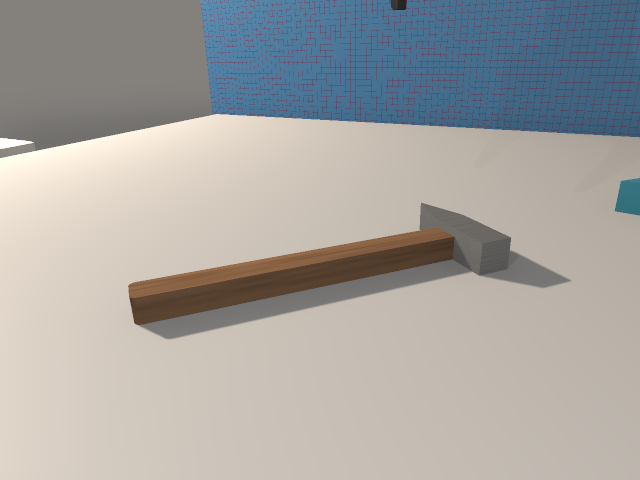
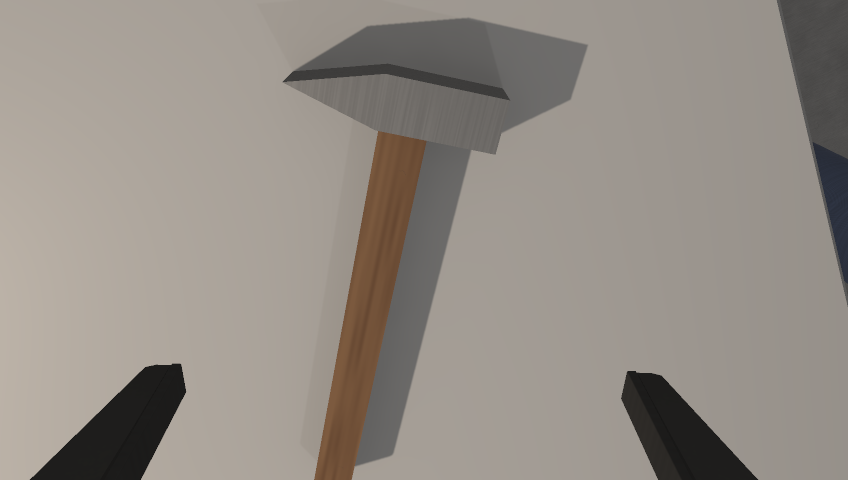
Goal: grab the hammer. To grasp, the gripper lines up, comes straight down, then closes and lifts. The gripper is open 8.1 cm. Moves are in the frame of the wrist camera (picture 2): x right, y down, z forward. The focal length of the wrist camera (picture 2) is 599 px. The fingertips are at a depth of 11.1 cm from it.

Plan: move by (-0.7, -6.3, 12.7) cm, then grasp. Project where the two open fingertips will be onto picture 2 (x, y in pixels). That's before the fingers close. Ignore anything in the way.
(295, 145) and (499, 150)

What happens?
It's held firmly, and lifts cleanly.

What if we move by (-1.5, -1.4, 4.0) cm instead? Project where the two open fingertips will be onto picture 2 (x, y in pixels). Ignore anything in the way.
(190, 284) and (512, 290)

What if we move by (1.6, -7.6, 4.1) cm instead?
(313, 36) and (633, 45)

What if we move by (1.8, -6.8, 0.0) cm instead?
(283, 3) and (719, 17)

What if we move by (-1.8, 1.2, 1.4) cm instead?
(121, 420) and (513, 426)
